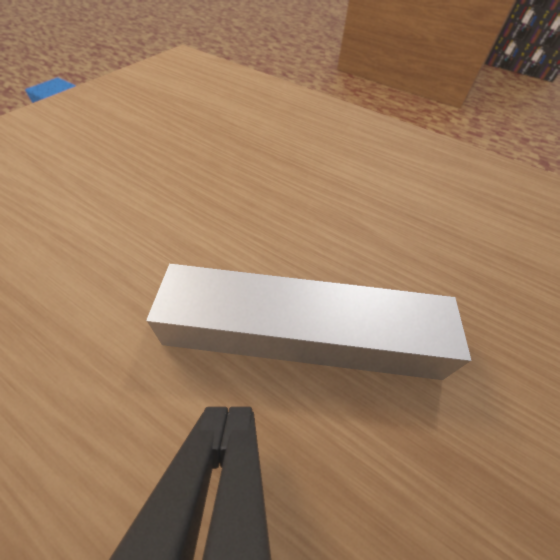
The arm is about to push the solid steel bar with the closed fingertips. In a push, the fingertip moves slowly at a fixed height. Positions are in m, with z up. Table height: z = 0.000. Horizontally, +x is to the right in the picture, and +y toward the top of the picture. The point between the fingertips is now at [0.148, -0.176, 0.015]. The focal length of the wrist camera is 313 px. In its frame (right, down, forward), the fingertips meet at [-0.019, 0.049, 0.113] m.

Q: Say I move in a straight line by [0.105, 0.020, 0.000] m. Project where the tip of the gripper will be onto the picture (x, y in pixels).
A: [488, 365]

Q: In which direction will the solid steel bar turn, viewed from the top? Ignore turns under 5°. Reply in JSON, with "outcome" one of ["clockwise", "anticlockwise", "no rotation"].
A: {"outcome": "no rotation"}
